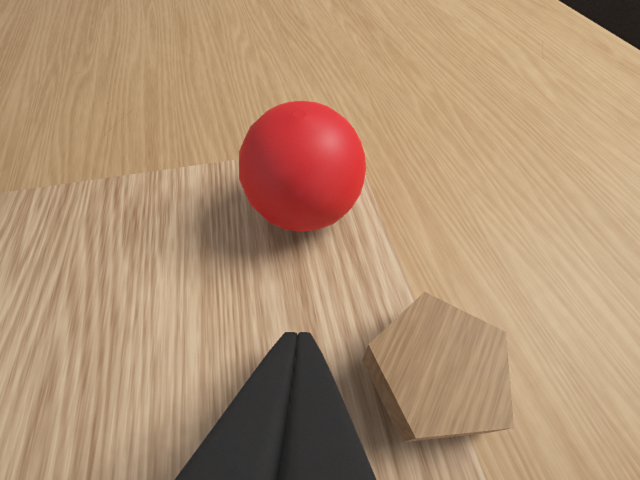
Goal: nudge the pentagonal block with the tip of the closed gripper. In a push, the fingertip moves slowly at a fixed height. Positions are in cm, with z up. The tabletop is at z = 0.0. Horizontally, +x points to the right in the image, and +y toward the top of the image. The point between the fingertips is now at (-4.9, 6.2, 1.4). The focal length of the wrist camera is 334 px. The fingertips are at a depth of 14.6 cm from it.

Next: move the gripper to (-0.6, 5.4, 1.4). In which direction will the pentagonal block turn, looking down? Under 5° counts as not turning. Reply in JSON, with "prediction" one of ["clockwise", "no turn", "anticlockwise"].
{"prediction": "no turn"}

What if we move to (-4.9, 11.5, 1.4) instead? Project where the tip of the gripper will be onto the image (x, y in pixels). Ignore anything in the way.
(301, 241)

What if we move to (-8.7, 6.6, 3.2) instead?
(199, 316)
